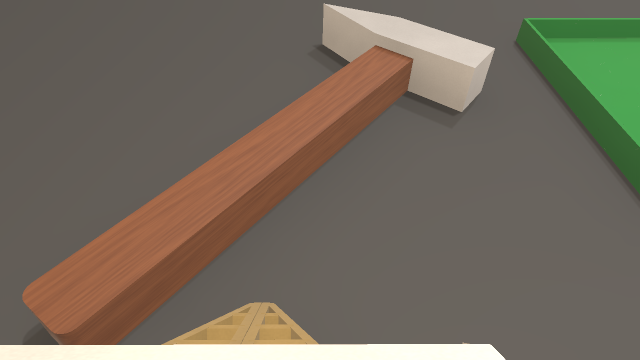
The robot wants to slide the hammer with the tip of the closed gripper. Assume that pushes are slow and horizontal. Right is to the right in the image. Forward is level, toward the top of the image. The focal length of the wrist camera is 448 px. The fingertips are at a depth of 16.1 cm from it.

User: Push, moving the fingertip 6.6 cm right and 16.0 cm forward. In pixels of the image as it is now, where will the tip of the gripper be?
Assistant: (393, 79)

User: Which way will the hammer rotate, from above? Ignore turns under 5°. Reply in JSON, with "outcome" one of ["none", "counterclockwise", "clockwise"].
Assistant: {"outcome": "clockwise"}

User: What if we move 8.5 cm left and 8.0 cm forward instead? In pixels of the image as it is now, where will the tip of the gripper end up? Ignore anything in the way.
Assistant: (101, 160)
